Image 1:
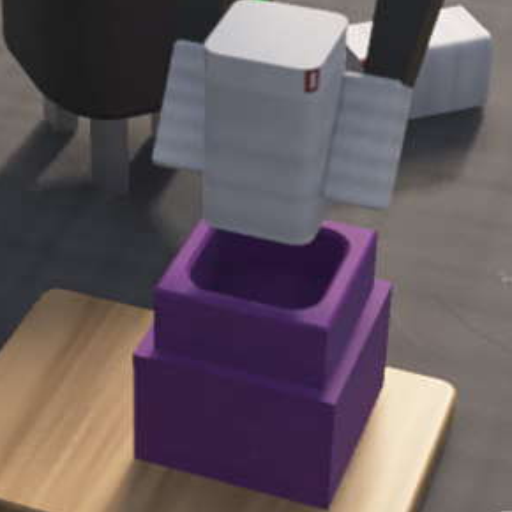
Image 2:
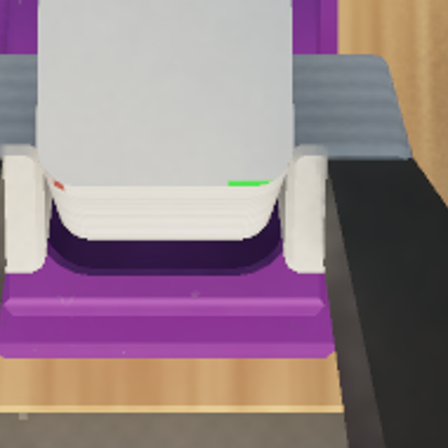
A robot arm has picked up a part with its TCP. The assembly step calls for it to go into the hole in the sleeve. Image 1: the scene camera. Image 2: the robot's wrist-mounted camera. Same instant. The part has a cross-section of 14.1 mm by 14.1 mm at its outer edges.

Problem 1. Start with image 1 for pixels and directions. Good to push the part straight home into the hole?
Yes. It's lined up and straight, so slide it straight in.
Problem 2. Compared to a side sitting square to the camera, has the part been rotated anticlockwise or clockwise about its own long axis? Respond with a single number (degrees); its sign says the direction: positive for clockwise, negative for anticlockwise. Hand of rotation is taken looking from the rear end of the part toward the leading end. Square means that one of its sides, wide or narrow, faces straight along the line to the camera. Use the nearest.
17.1
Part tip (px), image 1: [270, 205]
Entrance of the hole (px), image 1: [268, 258]
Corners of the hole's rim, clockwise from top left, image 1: [226, 208], [353, 235], [313, 312], [180, 281]
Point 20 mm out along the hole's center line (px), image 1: [273, 123]
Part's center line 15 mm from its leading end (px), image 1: [274, 101]
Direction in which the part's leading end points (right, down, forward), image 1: [0.02, 0.84, 0.54]
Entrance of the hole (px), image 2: [164, 145]
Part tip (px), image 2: [165, 134]
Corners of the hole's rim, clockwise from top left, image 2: [43, 26], [285, 26], [287, 267], [40, 267]
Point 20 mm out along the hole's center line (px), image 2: [163, 92]
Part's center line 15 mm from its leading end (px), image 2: [165, 91]
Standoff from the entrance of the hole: 8 mm
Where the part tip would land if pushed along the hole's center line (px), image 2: [165, 152]
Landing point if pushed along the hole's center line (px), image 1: [268, 256]
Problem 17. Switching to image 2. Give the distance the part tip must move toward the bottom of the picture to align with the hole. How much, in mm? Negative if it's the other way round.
0
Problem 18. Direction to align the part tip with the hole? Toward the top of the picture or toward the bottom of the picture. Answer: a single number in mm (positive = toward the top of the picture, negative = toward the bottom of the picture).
0
